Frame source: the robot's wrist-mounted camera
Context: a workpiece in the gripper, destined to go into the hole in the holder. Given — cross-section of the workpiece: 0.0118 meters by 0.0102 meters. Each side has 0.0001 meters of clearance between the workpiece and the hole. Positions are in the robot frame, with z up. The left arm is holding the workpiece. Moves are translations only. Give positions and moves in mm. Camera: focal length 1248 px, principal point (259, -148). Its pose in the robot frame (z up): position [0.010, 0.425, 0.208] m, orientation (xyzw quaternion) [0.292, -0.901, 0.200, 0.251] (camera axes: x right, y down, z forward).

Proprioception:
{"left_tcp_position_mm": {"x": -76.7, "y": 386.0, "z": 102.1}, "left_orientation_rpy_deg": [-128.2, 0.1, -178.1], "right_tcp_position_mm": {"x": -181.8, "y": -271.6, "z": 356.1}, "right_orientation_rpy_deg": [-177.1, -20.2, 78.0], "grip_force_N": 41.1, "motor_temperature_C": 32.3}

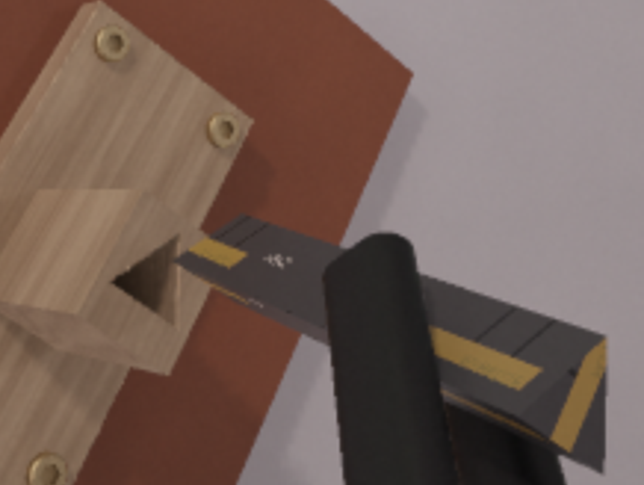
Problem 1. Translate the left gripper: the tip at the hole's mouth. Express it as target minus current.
{"x": 1.1, "y": 4.6, "z": -10.4}

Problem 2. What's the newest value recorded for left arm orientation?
[-128.2, 0.1, -178.1]
